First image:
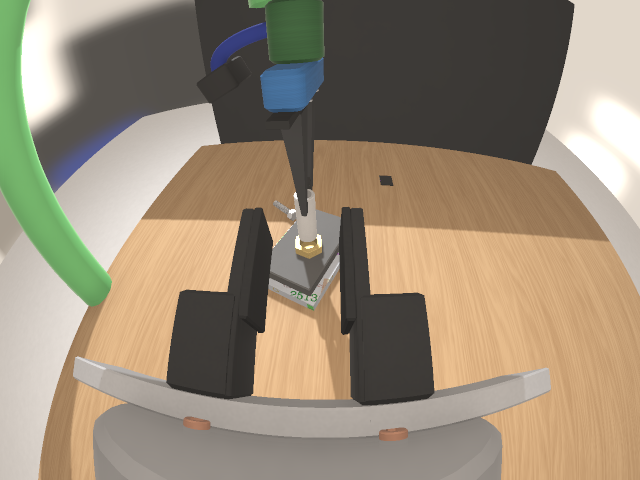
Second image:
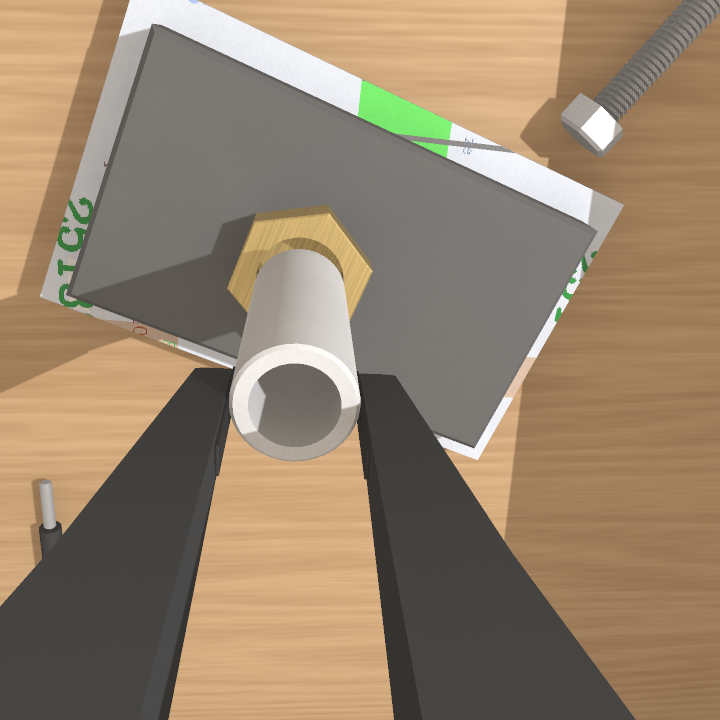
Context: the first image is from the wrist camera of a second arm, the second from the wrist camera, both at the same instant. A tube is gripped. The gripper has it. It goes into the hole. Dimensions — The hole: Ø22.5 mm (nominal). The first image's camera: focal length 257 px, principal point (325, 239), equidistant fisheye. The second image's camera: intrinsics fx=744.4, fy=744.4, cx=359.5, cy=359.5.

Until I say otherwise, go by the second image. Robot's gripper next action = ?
It's lined up and straight, so slide it straight in.
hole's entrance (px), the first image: (308, 241)
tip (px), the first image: (307, 235)
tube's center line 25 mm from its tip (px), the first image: (306, 220)
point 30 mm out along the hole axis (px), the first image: (306, 223)
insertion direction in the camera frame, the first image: [0.02, 0.69, 0.73]
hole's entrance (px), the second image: (300, 280)
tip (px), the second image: (299, 293)
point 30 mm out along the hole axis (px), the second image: (298, 320)
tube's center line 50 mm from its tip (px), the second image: (296, 378)
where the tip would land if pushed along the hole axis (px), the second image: (299, 280)
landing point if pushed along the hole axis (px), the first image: (308, 241)

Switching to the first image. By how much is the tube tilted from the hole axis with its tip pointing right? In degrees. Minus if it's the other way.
0
